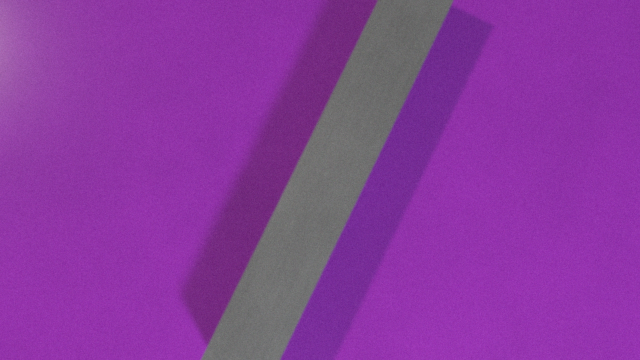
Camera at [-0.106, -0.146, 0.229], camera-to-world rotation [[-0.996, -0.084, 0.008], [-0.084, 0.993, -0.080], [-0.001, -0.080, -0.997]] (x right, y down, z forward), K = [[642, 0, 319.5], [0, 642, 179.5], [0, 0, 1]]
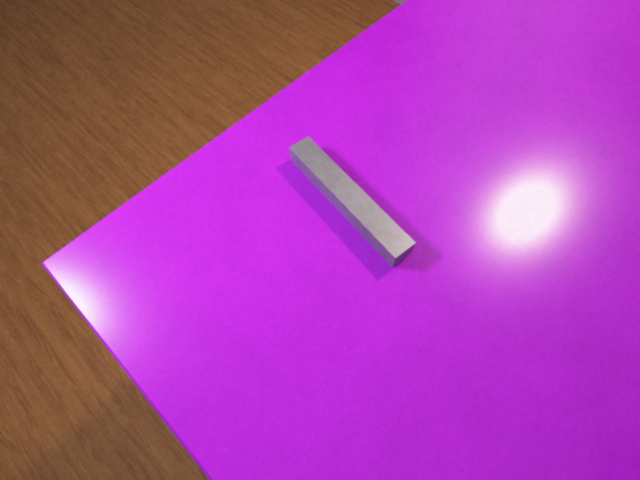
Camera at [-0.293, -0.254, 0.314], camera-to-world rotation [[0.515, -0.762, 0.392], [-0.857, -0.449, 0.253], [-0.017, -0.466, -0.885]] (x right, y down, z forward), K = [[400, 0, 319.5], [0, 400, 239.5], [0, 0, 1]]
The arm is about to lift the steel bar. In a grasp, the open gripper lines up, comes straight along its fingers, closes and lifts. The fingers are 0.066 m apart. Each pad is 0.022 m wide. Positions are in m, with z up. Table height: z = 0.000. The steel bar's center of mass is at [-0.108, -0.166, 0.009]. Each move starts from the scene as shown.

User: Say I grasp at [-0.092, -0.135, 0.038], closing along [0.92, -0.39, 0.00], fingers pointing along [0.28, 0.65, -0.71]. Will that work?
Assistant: No

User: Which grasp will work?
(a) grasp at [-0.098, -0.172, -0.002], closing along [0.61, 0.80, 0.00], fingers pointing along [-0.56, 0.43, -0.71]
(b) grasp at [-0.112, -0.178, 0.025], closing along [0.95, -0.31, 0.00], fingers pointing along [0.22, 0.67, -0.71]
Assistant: (b)

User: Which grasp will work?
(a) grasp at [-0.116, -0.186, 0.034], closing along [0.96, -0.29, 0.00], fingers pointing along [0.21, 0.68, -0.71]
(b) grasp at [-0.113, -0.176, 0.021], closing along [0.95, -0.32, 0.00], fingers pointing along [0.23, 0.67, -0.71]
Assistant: (b)

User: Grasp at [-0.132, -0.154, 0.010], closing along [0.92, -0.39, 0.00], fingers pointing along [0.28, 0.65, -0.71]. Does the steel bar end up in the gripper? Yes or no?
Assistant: No

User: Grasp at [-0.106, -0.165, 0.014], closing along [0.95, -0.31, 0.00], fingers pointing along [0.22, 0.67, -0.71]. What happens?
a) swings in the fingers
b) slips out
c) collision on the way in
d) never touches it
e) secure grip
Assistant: e
